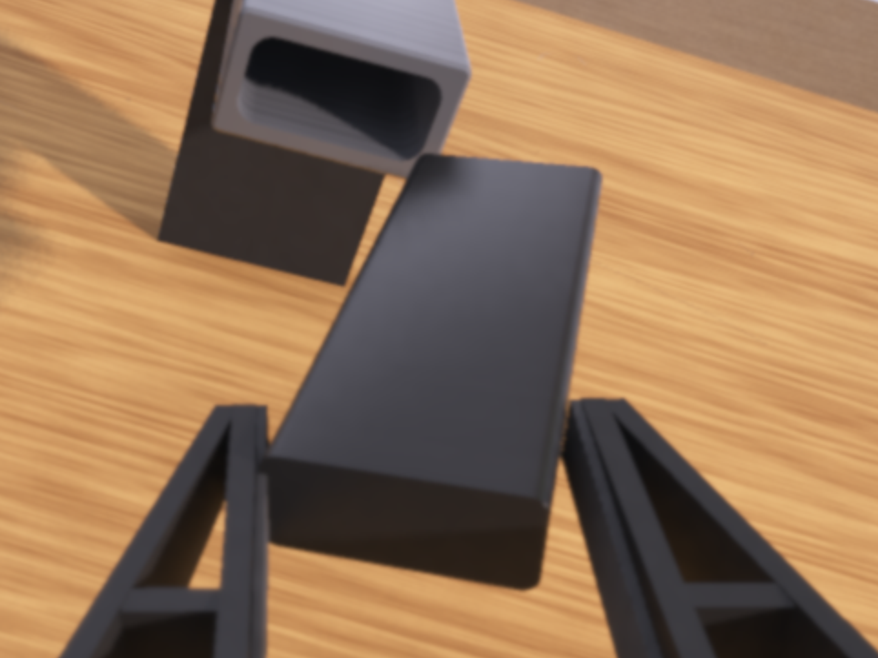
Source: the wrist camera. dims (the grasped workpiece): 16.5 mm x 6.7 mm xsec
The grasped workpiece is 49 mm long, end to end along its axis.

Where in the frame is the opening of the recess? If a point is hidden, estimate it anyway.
(339, 100)
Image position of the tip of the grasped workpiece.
(504, 195)
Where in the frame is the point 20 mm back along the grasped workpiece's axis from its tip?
(471, 295)
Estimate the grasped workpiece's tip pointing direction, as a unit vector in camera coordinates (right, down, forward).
[0.31, -0.52, 0.79]
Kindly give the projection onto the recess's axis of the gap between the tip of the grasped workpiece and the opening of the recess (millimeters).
9.0
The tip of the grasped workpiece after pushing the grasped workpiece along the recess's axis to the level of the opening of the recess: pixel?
(493, 150)
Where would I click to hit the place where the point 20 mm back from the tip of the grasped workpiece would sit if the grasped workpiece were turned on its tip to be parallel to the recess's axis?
(535, 320)
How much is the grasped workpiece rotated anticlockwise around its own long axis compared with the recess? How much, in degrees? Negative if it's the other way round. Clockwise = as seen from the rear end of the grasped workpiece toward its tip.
+17
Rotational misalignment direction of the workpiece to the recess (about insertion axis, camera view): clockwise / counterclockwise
counterclockwise
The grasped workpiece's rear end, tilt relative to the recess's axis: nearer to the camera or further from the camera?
Nearer
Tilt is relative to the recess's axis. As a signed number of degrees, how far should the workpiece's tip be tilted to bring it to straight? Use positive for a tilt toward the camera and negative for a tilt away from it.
+8°
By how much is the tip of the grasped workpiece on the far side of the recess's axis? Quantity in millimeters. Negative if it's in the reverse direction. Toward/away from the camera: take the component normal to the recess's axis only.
+7.8
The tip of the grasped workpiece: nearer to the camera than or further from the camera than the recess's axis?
Further
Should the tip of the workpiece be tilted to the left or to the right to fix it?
The tip should be tilted to the left.
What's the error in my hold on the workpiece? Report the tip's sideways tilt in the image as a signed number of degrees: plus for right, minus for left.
13°
